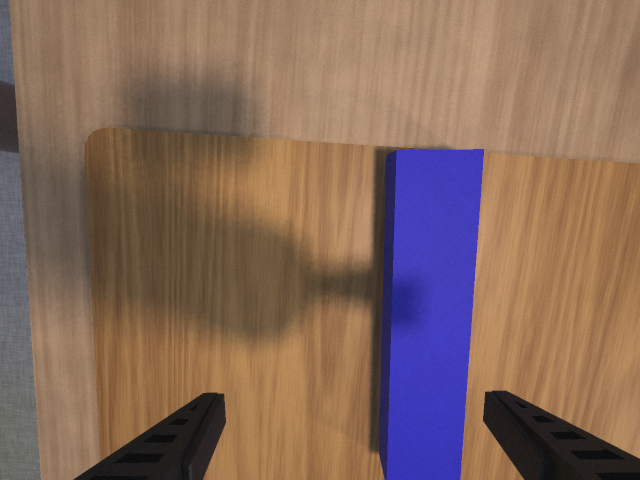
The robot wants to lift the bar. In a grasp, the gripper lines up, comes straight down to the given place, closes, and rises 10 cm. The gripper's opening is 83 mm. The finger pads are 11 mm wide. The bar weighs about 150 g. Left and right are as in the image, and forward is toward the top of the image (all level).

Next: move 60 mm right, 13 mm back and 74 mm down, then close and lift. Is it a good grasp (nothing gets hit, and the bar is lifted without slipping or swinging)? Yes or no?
Yes

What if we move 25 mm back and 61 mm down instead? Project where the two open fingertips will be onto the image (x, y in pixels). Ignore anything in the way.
(262, 371) and (420, 369)

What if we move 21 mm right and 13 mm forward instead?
(291, 370) and (554, 368)

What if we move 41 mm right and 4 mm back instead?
(352, 419) and (610, 417)

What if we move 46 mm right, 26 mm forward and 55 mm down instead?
(353, 280) and (526, 279)
